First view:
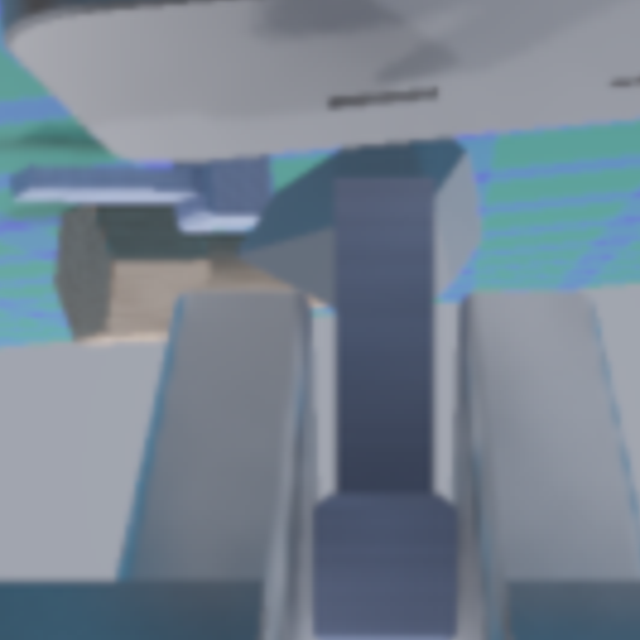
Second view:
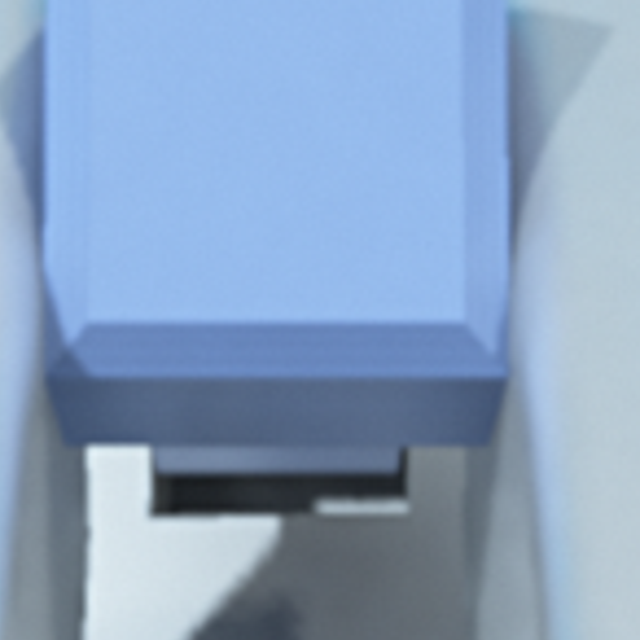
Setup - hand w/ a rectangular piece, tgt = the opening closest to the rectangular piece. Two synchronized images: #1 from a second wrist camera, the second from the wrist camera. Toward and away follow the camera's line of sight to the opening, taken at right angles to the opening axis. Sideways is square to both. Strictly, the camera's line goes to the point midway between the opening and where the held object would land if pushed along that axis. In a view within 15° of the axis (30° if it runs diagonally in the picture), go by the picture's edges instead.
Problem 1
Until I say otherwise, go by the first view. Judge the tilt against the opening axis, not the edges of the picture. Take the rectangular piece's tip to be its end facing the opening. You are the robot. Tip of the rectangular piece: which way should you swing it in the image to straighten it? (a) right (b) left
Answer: b

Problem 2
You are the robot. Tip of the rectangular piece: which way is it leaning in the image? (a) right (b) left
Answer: a

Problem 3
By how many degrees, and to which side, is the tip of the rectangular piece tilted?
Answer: 5° to the right

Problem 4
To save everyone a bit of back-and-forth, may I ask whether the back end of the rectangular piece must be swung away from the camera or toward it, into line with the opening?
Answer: Away

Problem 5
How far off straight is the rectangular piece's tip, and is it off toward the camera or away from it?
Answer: 4°, away from the camera

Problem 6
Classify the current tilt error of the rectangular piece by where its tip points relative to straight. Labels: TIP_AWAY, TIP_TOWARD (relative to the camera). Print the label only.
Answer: TIP_AWAY
